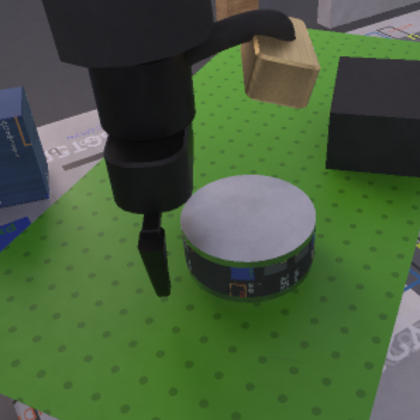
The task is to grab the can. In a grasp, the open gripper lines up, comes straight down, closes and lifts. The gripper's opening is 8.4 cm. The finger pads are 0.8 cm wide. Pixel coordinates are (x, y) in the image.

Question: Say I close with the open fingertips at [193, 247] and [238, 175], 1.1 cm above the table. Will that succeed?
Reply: No
